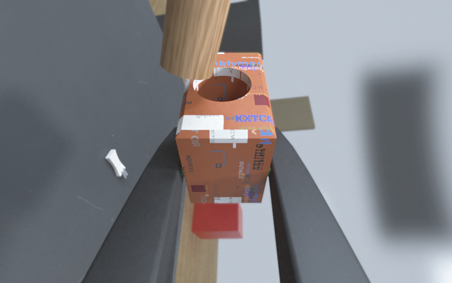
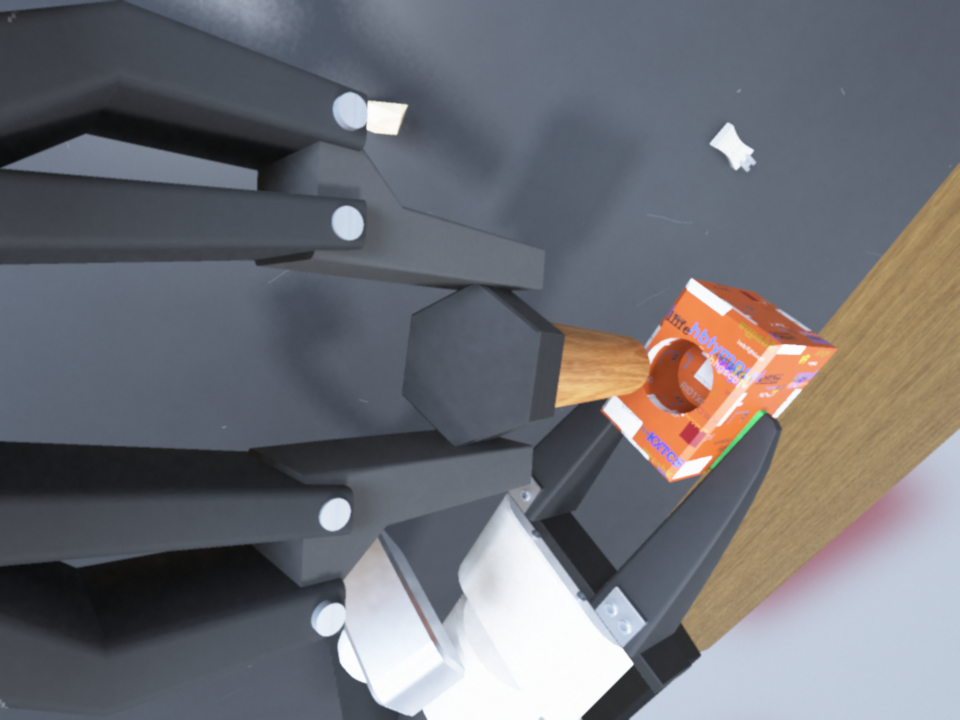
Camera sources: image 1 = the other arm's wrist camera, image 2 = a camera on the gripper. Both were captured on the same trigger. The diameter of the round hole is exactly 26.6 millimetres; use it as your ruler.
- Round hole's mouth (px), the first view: (222, 83)
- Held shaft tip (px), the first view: (186, 67)
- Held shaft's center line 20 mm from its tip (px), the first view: (196, 14)
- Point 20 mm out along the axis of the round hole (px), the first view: (221, 40)
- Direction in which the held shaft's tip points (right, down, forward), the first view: [-0.26, 0.78, 0.57]
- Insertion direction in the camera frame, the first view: [0.00, 0.66, 0.75]
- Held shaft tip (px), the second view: (619, 364)
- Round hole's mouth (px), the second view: (675, 376)
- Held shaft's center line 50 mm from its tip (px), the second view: (572, 365)
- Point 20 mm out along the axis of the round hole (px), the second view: (644, 376)
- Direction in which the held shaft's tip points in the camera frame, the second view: [0.48, 0.01, 0.88]
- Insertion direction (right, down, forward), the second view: [0.74, 0.01, 0.67]
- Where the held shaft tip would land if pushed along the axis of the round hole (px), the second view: (638, 365)
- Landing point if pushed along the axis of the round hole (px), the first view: (190, 91)
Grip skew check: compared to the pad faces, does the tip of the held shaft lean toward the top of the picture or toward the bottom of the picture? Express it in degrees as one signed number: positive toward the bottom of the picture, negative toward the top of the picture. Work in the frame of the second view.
1.4
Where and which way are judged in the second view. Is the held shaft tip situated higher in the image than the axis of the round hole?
Yes
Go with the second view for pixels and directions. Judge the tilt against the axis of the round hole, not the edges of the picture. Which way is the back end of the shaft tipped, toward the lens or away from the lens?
Toward the lens
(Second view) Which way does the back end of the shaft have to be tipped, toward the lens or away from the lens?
Away from the lens
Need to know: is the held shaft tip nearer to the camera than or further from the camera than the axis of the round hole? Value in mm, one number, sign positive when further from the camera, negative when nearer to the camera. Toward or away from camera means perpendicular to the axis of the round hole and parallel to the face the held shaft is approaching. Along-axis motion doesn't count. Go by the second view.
14.9
